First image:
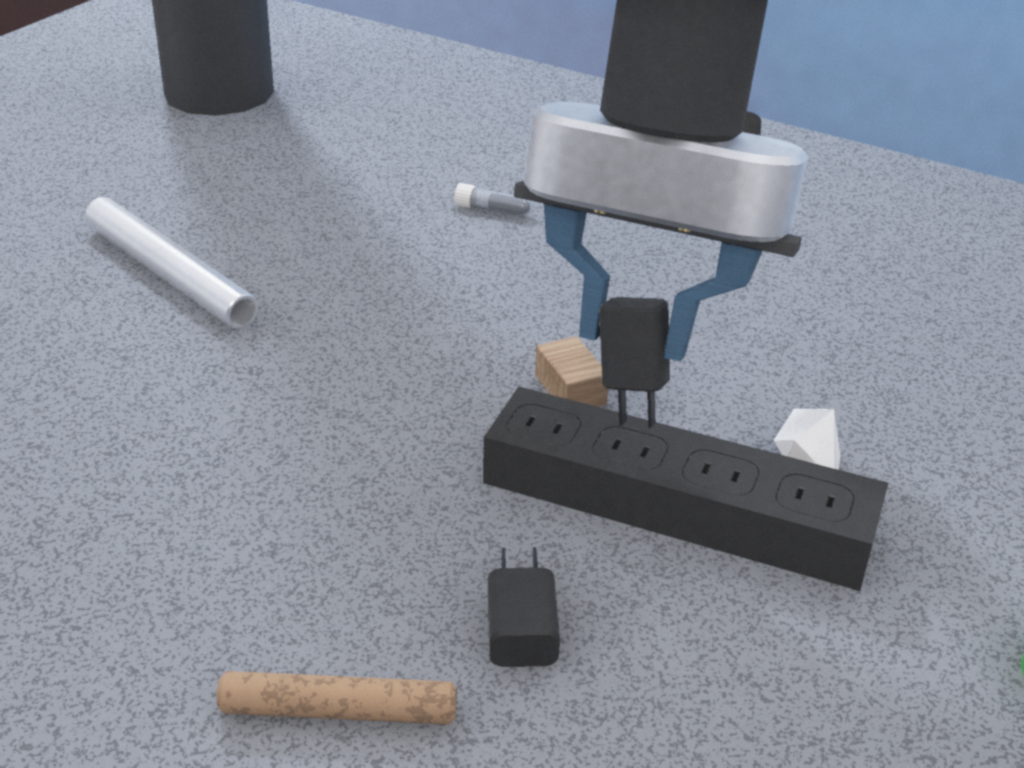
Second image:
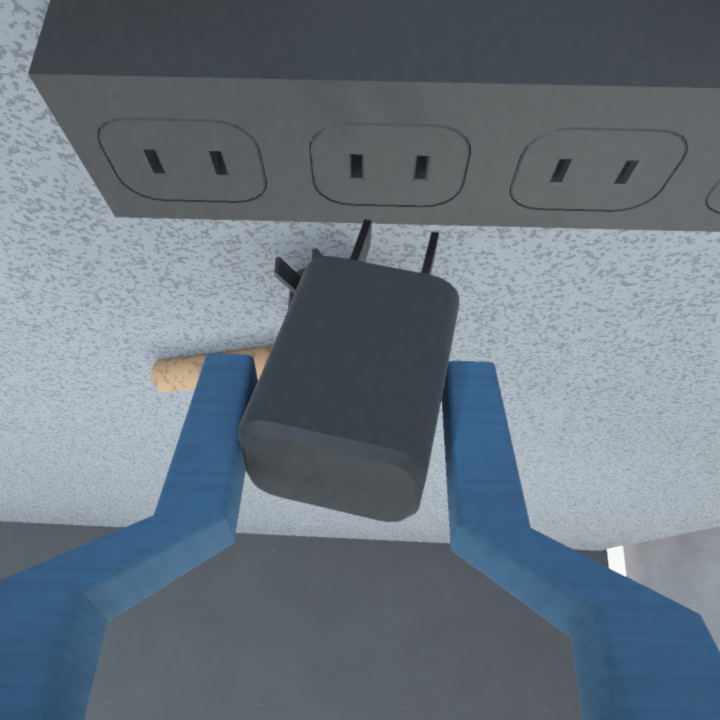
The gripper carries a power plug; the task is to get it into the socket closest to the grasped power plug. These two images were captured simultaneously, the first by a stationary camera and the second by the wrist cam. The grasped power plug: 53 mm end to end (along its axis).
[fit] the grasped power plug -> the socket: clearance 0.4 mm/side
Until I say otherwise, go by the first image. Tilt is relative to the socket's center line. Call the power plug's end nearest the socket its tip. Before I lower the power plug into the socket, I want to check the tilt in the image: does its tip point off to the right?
Yes
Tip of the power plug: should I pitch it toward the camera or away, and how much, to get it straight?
Away, 19°
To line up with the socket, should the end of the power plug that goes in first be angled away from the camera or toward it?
away
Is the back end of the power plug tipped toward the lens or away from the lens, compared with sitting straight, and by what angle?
Away from the lens, 19°
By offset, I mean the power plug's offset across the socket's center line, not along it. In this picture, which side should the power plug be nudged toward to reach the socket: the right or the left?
It should be nudged toward the left.
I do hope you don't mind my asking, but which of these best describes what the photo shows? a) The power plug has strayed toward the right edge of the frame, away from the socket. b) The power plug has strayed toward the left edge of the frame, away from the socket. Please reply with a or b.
a
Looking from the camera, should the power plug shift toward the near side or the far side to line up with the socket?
Far side
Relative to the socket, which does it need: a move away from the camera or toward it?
away
